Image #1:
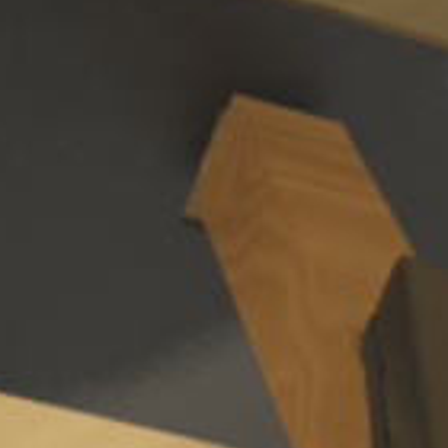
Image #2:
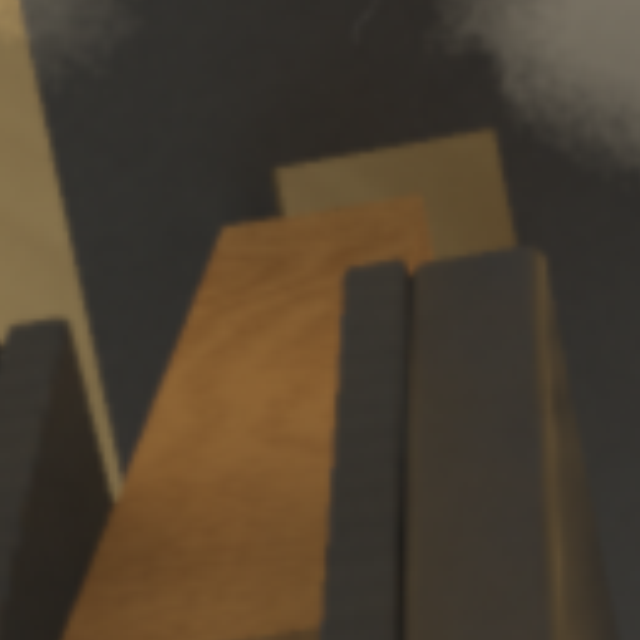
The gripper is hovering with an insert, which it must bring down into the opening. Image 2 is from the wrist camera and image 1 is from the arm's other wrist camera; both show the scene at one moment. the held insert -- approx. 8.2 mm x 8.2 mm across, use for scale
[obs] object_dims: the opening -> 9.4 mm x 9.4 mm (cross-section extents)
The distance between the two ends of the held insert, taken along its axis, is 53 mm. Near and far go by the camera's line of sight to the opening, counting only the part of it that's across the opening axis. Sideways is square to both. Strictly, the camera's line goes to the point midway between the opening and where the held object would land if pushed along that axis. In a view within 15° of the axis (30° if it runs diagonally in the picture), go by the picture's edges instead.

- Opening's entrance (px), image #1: (261, 183)
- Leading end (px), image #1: (267, 160)
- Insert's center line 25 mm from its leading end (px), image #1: (344, 322)
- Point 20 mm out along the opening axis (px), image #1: (317, 307)
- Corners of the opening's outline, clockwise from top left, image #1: (222, 109), (343, 142), (297, 255), (179, 224)
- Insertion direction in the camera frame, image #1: [-0.11, -0.44, 0.89]
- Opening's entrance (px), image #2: (403, 258)
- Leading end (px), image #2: (341, 307)
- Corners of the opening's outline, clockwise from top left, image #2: (270, 170), (493, 129), (535, 347), (314, 386)
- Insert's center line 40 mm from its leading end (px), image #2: (267, 627)
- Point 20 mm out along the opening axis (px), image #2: (379, 390)
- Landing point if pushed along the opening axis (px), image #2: (344, 293)
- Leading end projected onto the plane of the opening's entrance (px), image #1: (261, 147)
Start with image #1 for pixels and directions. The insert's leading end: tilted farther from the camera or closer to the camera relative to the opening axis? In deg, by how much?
0 deg
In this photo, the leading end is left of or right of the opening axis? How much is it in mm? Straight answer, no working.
Right, 1.1 mm
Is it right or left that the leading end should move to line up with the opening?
Left
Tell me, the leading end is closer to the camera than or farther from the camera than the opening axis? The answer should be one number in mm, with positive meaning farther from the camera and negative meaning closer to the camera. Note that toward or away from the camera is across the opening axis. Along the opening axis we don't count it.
-2.6
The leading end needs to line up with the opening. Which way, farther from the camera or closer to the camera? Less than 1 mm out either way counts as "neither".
Farther
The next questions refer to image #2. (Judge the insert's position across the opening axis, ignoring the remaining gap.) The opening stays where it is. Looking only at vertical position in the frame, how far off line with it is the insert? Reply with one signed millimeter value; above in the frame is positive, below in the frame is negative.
-1.5 mm
